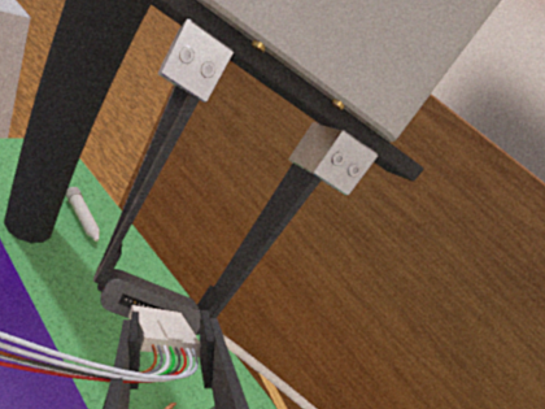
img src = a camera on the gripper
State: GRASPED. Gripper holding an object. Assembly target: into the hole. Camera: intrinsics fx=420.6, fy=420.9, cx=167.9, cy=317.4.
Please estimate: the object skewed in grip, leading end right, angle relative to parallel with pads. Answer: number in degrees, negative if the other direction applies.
-14
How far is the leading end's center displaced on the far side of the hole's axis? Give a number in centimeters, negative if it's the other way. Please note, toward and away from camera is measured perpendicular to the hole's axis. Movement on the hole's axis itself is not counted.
-0.64
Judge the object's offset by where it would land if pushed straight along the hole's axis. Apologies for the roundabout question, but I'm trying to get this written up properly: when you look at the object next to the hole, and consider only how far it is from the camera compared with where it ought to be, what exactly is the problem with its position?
It's too close to the camera
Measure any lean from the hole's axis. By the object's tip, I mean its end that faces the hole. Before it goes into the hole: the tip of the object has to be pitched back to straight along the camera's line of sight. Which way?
Away from the lens
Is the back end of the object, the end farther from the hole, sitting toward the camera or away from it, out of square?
Away from it
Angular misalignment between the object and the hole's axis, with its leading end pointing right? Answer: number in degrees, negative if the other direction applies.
-7
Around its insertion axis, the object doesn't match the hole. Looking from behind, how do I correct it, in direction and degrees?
Clockwise by 9°
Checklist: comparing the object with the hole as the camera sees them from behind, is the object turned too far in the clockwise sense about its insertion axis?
No
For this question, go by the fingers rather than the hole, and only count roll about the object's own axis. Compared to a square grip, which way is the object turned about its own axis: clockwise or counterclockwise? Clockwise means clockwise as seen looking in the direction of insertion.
Clockwise
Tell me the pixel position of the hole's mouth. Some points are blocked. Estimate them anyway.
(141, 306)
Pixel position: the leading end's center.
(155, 314)
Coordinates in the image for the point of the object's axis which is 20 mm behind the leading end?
(169, 341)
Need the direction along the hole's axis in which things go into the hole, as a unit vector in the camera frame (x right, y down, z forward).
[-0.12, -0.39, 0.91]
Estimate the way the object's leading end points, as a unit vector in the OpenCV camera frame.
[-0.27, -0.46, 0.85]
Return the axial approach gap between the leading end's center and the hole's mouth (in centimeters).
2.68 cm
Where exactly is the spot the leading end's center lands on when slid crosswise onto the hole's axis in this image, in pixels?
(146, 332)
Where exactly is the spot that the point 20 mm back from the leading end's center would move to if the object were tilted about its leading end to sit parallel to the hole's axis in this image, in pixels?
(160, 337)
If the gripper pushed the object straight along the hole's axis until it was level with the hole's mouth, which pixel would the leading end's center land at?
(148, 290)
